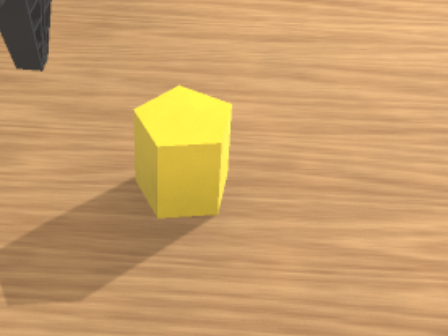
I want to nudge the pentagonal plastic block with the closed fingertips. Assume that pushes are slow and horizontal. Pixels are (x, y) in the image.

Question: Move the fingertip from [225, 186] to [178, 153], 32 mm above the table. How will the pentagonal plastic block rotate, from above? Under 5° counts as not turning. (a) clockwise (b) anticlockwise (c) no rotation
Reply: a
